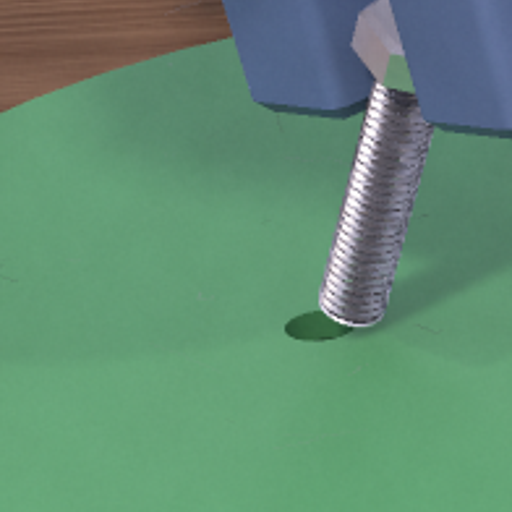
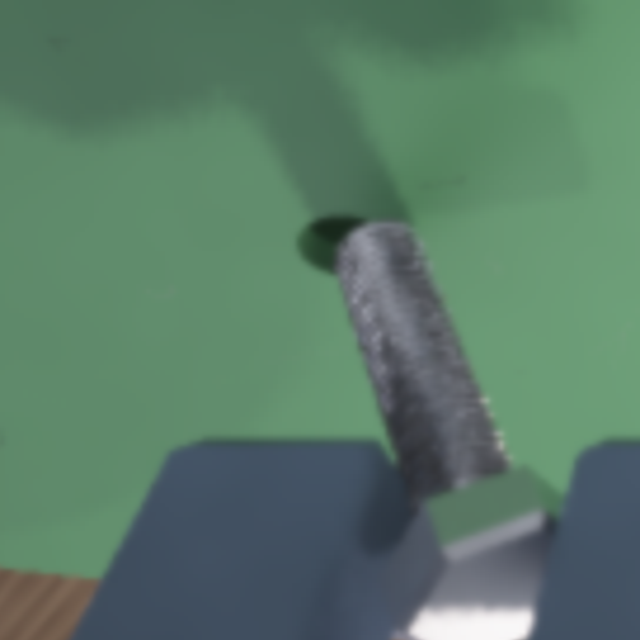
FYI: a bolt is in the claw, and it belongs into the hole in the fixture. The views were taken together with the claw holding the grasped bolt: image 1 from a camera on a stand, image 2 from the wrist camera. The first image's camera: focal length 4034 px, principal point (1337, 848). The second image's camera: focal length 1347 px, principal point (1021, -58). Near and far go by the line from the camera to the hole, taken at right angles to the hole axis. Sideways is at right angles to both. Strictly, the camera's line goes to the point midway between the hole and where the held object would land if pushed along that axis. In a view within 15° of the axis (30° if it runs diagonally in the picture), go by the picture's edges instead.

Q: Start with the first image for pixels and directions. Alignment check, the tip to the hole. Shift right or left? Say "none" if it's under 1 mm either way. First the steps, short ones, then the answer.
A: Tip at (350, 307), hole at (321, 325)
Gap along the axis ≈ 2.2 mm
Pushed straight in, it lands at (354, 329)
Its miss has a component of 31.4 px right
Scale that way ≈ 11.49 px/mm
Offset = 31.4 / 11.49 = 2.7 mm
=> left
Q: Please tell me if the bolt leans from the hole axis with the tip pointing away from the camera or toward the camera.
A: away
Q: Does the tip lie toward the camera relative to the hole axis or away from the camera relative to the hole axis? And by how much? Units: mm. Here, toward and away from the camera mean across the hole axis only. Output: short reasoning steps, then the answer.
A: The first image: tip at (350, 307), hole at (321, 325)
The second image: tip at (377, 253), hole at (345, 246)
Let g be the gap along the axis, d the offset away from the first image's camera, and s the offset to the right in the first image
s ≈ 2.7 mm
In the first image it looks 1.2 mm out along the axis: 0.91 g + 0.41 d = 1.2
In the second image it looks 2.2 mm across the axis (right is positive): -0.99 d + 0.17 s = 2.2
Solving: g = 2.1 mm, d = -1.8 mm
=> toward, 1.8 mm
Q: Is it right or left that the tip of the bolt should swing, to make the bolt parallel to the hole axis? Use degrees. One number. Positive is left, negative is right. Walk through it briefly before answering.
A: Tip at (350, 307)
20 mm back along its center line: (396, 131)
If it were straight, that would be at (316, 95)
The difference has a component of 72.8 px right
At about 11.91 px/mm, that's 72.8 / 11.91 = 6.1 mm
Its rear end leans asin(6.1 / 20) = 18° that way, so its tip points left
=> -18
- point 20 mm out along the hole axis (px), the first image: (287, 115)
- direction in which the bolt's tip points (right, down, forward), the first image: [-0.36, 0.67, 0.65]
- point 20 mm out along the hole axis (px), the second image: (271, 496)
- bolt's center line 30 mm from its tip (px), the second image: (491, 571)
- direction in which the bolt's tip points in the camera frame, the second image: [-0.55, -0.43, 0.71]
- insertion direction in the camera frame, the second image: [-0.17, -0.59, 0.79]
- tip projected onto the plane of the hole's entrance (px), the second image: (384, 230)
